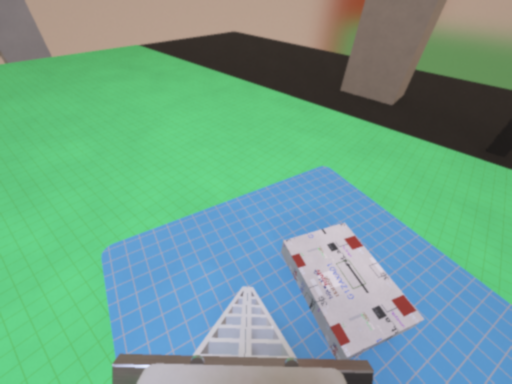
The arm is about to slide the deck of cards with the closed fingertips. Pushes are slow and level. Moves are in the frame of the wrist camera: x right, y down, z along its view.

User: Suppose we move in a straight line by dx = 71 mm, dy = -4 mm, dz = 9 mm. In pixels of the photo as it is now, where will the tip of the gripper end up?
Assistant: [346, 278]

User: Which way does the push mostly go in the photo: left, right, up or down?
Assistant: right

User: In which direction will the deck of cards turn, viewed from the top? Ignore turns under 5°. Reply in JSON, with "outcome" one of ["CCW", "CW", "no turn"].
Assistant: {"outcome": "no turn"}
